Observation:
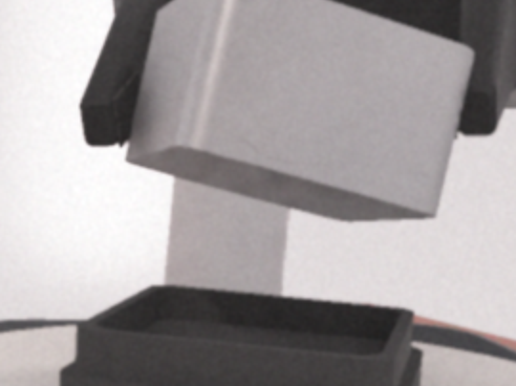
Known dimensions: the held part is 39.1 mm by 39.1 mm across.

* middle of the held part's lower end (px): (271, 188)
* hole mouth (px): (259, 317)
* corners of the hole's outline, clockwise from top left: (87, 327), (162, 285), (403, 309), (380, 357)
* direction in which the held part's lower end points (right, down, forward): [-0.23, 0.97, 0.00]
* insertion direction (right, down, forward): [-0.07, 0.98, 0.20]
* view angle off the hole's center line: 79.6 degrees
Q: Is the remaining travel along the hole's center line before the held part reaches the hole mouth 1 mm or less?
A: no
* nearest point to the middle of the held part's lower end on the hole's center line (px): (267, 189)
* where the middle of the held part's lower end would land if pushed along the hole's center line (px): (263, 315)
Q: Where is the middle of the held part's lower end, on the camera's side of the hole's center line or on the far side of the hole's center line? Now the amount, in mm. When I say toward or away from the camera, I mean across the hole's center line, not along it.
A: far side, 2.2 mm
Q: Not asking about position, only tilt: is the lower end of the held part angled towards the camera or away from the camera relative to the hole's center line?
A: towards
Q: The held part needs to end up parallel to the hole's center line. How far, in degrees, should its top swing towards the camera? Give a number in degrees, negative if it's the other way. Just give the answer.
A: 11.3
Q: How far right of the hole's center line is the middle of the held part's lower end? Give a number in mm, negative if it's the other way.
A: 0.6
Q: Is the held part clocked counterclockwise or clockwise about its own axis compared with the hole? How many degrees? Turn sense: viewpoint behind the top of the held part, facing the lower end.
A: counterclockwise, 26.9 degrees
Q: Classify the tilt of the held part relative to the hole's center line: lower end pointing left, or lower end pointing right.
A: left
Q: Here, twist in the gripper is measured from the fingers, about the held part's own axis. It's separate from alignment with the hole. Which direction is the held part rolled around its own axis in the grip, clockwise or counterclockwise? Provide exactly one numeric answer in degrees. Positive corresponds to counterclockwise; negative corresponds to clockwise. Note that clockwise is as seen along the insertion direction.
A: 28.0
